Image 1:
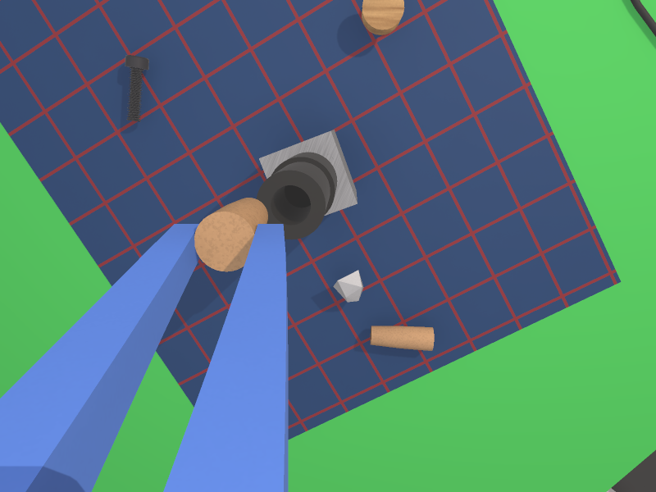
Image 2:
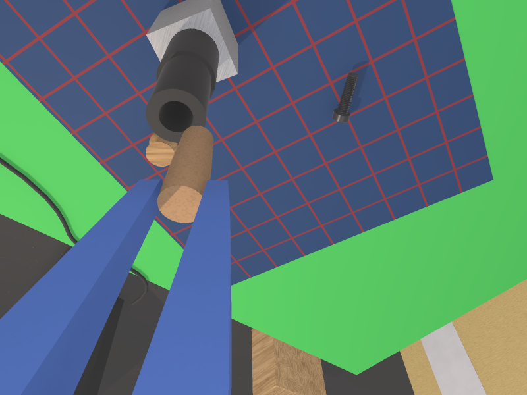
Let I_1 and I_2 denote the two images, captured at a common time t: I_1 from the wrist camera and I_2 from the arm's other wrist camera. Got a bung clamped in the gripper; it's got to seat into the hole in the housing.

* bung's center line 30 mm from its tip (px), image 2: [185, 189]
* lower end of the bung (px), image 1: [249, 216]
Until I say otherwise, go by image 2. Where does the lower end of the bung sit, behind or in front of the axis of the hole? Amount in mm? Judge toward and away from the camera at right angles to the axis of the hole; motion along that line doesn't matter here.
in front, 3 mm
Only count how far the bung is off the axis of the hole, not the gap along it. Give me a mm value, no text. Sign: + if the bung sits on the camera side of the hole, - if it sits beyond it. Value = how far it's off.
3
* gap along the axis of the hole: 19 mm
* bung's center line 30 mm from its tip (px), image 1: [231, 235]
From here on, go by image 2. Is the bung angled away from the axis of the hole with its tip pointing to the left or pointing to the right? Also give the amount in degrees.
right, 2 degrees
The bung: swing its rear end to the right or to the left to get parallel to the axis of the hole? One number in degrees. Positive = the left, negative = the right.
-2
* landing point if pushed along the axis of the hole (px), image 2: [202, 115]
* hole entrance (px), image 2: [176, 116]
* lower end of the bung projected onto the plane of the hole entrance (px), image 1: [260, 206]
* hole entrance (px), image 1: [290, 205]
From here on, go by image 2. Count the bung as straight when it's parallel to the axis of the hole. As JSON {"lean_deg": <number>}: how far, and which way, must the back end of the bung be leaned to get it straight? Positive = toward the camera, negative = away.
{"lean_deg": 2}
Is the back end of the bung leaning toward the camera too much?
No
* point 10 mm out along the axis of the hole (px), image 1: [287, 210]
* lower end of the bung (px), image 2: [198, 139]
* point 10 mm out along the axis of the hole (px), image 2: [172, 128]
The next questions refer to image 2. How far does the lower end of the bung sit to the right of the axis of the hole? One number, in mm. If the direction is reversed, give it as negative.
10
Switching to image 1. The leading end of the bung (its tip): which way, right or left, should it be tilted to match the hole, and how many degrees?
Right, 3°
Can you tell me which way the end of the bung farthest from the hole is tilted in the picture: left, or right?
Right
